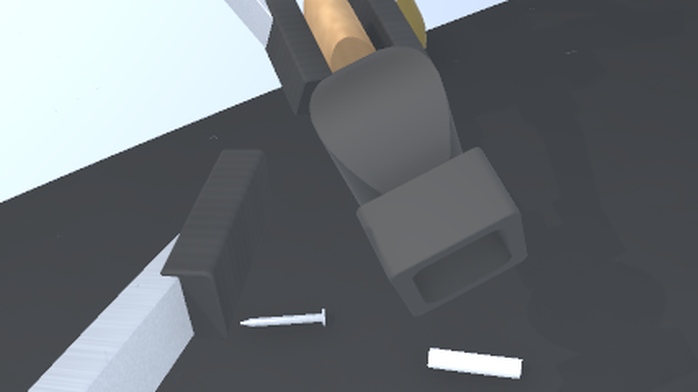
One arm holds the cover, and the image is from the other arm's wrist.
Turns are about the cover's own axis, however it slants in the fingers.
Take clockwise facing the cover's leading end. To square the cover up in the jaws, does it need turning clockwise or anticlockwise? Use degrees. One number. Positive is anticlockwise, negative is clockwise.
-30
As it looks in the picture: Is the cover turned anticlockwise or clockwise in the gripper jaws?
Anticlockwise
